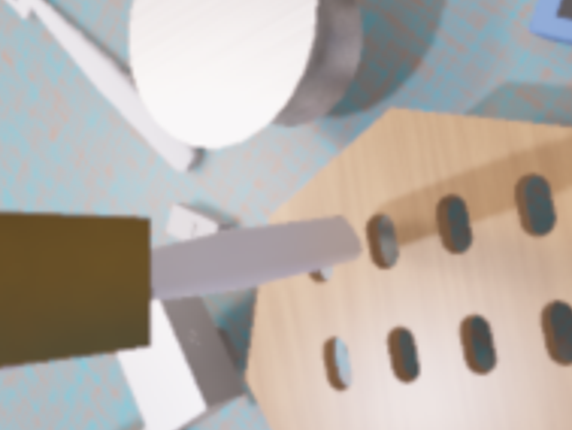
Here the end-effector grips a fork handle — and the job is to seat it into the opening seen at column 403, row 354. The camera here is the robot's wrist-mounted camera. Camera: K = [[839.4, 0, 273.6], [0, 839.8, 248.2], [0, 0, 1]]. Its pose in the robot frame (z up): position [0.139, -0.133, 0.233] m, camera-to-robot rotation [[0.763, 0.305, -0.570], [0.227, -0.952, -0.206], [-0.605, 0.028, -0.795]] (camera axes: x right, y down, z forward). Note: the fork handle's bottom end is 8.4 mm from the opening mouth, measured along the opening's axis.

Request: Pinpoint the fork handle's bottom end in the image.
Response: [350, 236]
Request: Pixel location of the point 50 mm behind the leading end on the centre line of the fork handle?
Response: [258, 254]
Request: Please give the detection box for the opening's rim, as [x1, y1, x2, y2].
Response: [386, 325, 420, 384]
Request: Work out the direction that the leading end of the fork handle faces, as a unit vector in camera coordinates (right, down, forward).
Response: [0.48, -0.09, 0.87]
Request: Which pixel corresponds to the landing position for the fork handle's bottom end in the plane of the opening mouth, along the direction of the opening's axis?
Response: [367, 236]
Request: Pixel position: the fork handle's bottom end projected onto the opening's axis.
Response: [387, 359]
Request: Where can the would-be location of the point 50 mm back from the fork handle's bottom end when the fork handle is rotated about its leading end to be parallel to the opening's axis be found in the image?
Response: [228, 240]
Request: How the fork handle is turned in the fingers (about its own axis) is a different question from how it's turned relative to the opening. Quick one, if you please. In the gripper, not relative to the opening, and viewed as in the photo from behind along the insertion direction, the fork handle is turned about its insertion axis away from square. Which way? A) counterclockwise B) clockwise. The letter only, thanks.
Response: A
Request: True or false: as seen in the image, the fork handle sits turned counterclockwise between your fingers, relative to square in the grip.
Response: True
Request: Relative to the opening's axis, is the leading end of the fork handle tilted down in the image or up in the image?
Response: up
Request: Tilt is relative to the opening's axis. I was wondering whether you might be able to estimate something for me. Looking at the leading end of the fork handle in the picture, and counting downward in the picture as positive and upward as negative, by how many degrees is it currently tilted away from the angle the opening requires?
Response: -5°
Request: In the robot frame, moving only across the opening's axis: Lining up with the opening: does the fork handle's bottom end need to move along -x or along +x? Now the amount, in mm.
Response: +x, 19.8 mm
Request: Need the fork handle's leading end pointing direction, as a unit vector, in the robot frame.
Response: [-0.16, 0.01, -0.99]
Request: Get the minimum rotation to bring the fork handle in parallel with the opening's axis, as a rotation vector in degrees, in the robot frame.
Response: [-1, -9, 0]
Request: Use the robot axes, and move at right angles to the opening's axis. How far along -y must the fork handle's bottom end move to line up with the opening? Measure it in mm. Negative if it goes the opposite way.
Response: +27.0
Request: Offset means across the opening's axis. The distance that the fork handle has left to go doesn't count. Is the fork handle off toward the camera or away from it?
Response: away
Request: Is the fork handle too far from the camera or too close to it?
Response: Too far from the camera, by 5.5 mm.
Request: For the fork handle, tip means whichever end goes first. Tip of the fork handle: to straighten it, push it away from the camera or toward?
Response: Toward
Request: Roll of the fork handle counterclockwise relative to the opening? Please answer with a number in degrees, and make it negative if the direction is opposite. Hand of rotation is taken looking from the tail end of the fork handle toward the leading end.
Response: +19
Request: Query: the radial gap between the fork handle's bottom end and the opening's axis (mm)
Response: 33.4 mm
